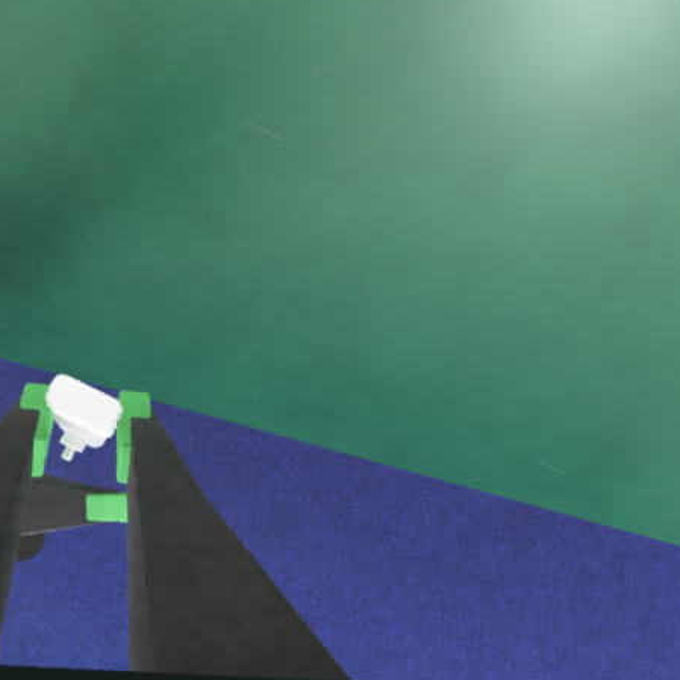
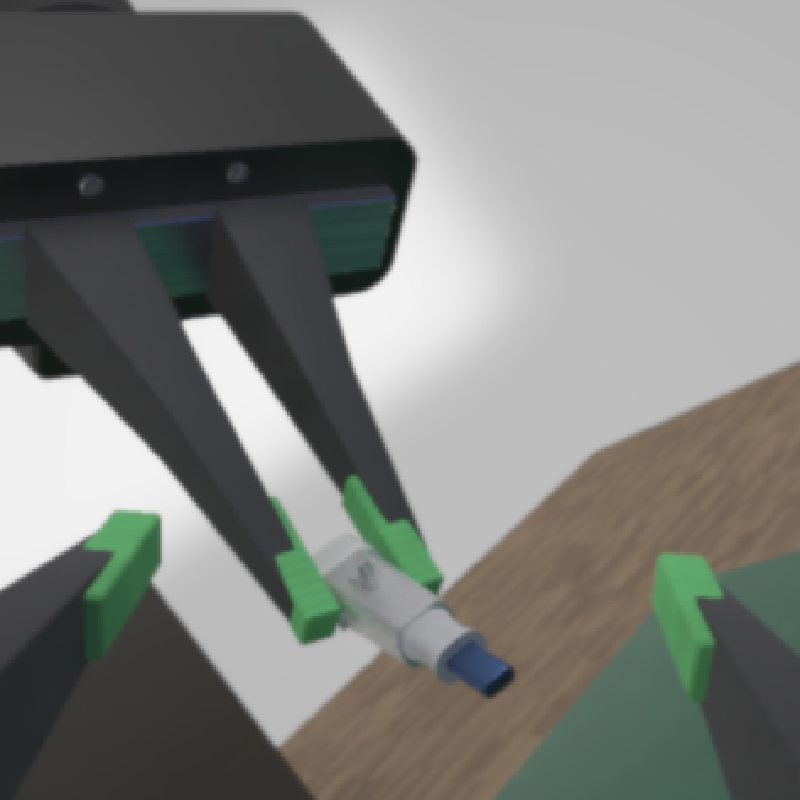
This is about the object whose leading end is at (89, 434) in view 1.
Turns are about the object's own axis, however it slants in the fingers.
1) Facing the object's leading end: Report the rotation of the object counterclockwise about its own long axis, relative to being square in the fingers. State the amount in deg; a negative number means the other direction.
+22
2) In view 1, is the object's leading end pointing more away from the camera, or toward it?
Away
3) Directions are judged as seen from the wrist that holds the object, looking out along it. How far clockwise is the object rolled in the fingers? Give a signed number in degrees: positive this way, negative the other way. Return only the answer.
+22
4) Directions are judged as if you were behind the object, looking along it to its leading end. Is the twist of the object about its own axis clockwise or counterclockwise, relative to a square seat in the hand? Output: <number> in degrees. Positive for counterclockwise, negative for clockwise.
-22
